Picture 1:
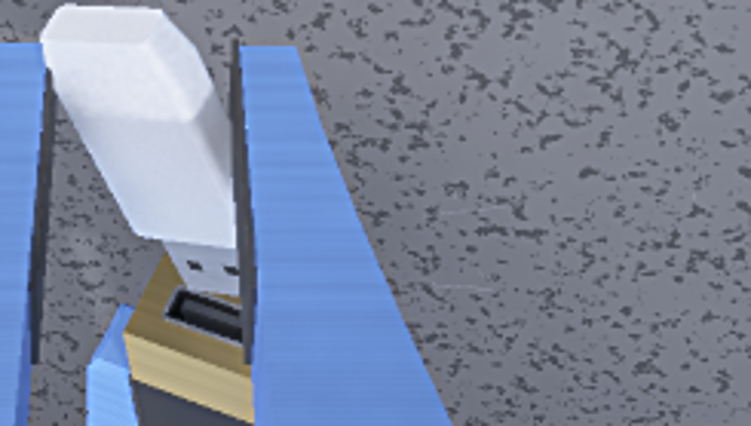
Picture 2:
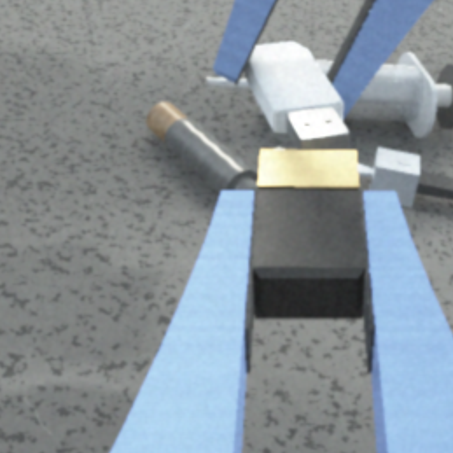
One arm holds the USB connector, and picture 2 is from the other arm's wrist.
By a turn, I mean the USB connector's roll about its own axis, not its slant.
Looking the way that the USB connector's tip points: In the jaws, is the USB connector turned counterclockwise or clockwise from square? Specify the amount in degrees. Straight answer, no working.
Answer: clockwise, 26°
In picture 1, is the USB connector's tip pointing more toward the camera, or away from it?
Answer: away
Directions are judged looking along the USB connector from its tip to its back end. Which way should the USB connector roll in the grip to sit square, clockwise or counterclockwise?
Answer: clockwise
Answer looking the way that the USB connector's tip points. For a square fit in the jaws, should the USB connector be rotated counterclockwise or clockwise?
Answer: counterclockwise
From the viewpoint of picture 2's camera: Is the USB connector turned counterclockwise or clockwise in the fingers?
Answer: counterclockwise
